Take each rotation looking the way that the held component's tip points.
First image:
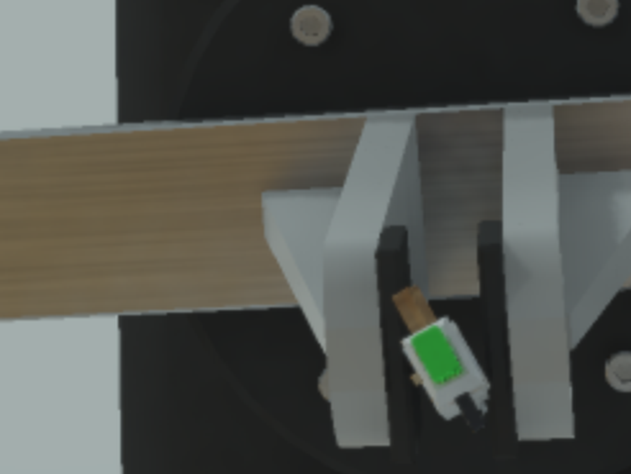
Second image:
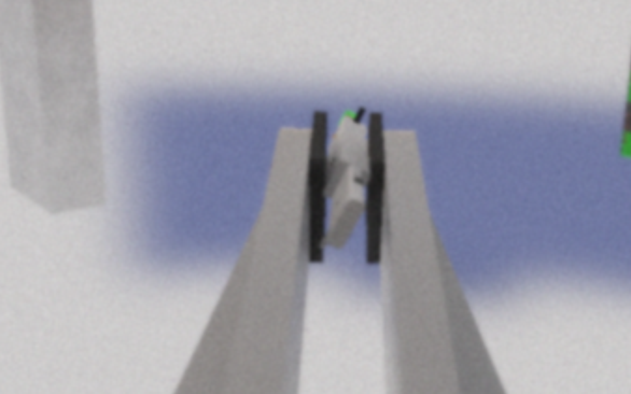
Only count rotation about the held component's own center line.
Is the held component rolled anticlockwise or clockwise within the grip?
clockwise
